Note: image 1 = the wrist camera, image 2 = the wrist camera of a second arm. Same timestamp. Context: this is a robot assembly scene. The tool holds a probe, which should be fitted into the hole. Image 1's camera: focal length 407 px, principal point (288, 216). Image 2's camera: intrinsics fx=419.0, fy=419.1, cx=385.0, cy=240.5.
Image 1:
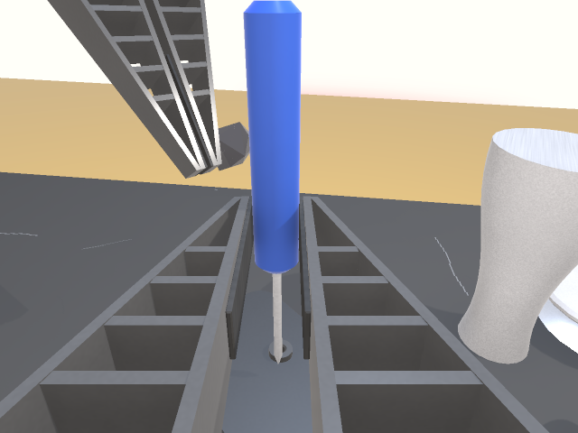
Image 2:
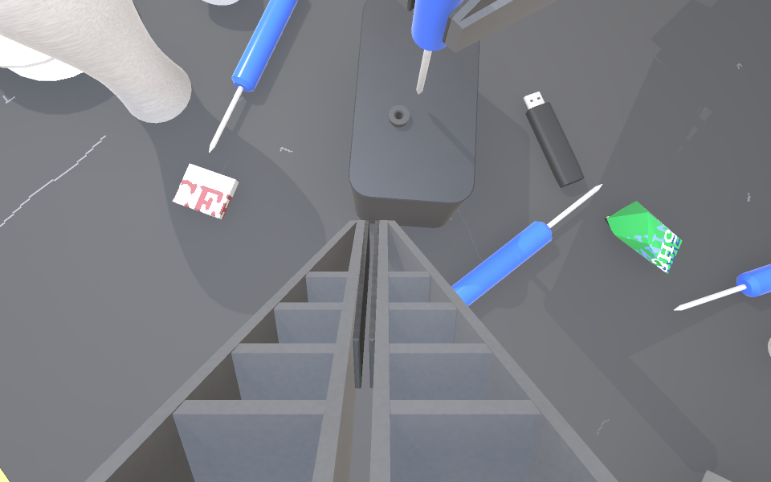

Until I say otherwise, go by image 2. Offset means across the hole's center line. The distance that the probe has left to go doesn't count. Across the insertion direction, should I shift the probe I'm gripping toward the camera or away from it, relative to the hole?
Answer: I should shift it toward the camera.

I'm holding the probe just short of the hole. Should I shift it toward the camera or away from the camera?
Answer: I should shift it toward the camera.

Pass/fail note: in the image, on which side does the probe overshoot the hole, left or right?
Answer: Right

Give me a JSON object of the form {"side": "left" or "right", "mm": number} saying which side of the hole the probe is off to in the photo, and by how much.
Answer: {"side": "right", "mm": 5.5}

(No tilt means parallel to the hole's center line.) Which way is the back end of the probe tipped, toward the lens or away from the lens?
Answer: Toward the lens

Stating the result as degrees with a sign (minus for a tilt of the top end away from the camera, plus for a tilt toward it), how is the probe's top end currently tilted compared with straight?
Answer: +2.9°

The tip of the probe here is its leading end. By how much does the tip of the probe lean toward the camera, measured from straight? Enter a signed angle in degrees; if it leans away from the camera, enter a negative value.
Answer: -2.9°
